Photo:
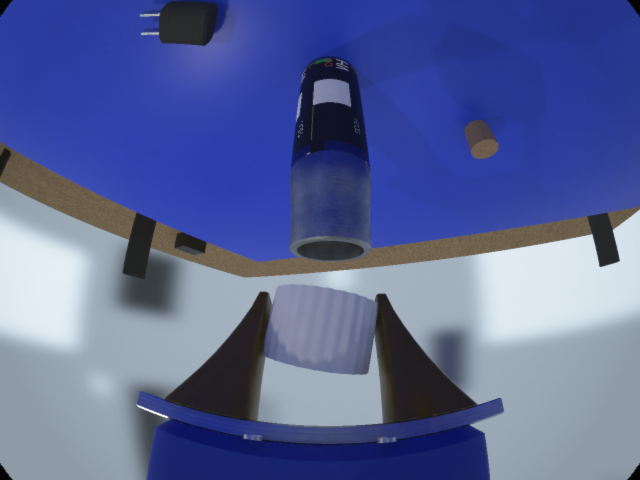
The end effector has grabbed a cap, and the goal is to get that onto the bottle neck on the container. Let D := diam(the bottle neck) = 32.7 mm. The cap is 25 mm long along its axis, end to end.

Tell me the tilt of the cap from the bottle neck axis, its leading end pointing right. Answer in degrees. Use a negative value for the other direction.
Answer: 9
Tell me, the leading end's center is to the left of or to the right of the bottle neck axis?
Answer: left
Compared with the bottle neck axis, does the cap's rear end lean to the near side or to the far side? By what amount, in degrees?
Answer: 5° to the near side
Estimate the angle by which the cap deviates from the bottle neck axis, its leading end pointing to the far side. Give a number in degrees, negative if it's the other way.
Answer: 5
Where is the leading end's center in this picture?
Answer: (326, 299)
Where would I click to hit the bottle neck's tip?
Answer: (330, 252)
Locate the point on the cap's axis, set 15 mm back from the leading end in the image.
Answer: (319, 337)
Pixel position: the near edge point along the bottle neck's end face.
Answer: (330, 238)
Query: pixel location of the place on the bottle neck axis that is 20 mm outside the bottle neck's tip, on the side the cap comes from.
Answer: (329, 302)
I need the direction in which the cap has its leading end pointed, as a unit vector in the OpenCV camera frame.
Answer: [0.18, -0.89, 0.41]
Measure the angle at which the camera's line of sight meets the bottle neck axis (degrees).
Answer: 73
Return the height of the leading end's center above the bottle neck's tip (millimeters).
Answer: 18.7
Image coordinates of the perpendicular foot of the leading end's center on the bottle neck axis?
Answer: (330, 299)
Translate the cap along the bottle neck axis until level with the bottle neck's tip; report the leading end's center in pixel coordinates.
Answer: (327, 252)
